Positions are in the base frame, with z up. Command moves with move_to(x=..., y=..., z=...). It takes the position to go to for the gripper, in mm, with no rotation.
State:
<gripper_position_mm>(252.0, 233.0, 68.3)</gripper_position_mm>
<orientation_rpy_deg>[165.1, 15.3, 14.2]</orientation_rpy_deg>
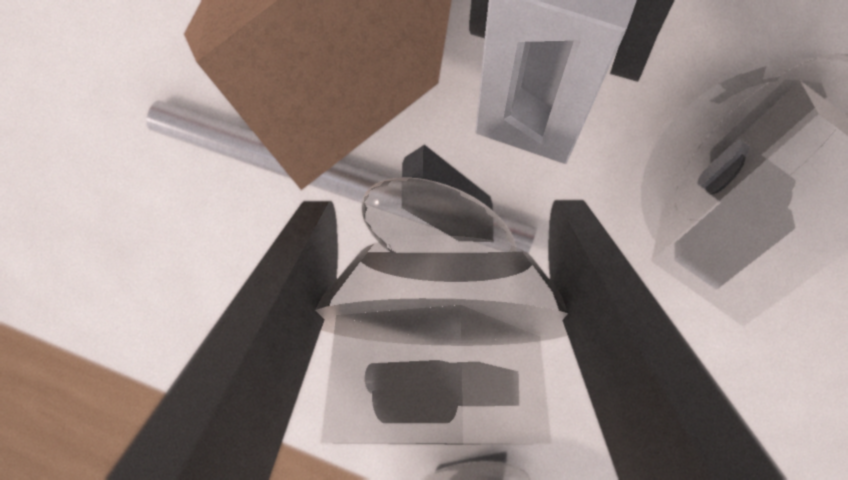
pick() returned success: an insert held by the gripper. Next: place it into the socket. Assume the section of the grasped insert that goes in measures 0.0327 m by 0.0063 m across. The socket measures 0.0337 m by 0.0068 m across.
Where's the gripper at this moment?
(252.0, 233.0, 68.3)
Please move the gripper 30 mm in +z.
move_to(x=252.0, y=233.0, z=98.3)
